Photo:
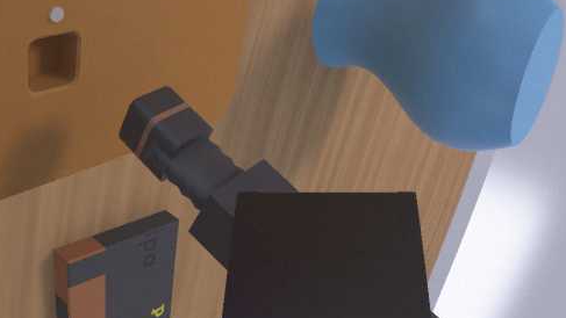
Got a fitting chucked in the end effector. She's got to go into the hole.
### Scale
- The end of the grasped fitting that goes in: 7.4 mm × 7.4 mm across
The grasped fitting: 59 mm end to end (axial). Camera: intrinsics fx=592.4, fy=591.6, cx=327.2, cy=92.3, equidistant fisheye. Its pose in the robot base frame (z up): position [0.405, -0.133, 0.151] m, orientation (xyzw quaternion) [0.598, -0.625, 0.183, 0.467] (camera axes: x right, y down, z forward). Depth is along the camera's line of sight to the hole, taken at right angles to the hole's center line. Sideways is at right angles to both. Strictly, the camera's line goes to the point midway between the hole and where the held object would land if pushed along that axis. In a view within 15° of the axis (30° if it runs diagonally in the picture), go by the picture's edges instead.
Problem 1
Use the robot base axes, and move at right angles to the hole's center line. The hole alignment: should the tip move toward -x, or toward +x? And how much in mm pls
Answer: 3 mm +x

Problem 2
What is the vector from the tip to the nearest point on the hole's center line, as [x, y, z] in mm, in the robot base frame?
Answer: [3.2, 6.7, 0.2]

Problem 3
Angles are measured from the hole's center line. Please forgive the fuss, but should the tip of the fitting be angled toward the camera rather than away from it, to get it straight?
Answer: No

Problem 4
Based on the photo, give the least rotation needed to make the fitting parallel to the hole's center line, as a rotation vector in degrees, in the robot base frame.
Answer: [-7, 20, -1]

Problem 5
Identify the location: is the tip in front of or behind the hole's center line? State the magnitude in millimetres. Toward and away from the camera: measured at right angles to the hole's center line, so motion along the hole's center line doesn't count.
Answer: 7 mm behind

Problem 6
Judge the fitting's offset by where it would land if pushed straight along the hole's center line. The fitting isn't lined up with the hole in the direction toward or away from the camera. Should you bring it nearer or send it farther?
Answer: Nearer

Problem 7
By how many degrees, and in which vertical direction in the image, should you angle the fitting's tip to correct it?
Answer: 10° down

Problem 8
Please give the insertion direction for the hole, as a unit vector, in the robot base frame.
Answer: [0.08, 0.00, -1.00]

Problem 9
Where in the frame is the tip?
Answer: (143, 110)

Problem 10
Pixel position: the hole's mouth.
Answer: (54, 63)

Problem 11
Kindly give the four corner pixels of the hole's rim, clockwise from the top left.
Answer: (29, 42), (79, 32), (76, 83), (29, 95)

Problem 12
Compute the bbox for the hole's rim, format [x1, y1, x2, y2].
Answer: [29, 32, 79, 95]

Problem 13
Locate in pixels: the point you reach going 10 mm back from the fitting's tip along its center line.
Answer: (195, 163)

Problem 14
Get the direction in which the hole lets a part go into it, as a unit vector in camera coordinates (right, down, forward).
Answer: [-0.79, -0.40, 0.47]

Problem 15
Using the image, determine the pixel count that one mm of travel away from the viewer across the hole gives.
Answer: 5.8

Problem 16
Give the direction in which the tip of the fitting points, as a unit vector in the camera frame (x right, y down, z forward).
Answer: [-0.73, -0.65, 0.20]

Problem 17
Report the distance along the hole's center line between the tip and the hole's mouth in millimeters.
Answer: 12 mm

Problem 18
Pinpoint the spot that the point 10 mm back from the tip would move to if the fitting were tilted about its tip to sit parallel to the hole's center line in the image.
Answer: (194, 145)

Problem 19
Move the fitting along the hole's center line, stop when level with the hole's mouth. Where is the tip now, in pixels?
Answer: (93, 75)
